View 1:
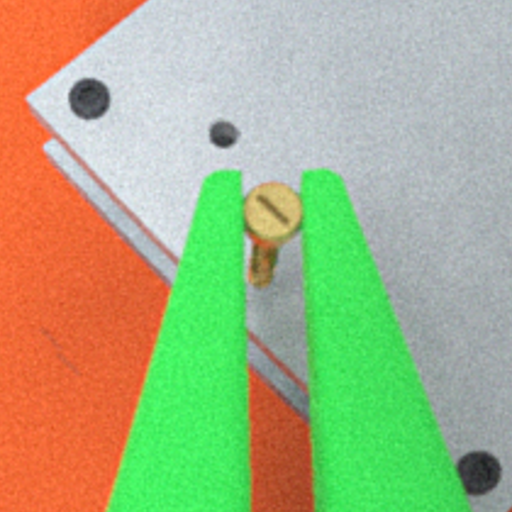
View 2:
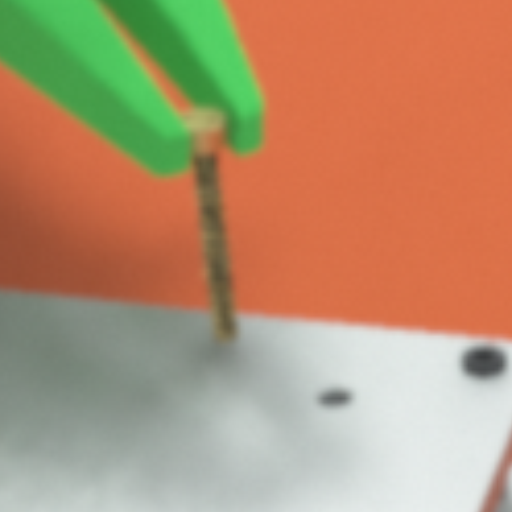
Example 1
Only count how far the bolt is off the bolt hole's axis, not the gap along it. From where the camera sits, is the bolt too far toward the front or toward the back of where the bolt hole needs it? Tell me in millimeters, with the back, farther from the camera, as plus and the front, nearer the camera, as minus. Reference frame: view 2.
+14.4 mm
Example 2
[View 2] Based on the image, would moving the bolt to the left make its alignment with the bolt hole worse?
Yes
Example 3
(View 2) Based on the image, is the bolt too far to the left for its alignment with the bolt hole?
Yes
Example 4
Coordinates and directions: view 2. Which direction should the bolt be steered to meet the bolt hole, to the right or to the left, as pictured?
It should be steered to the right.
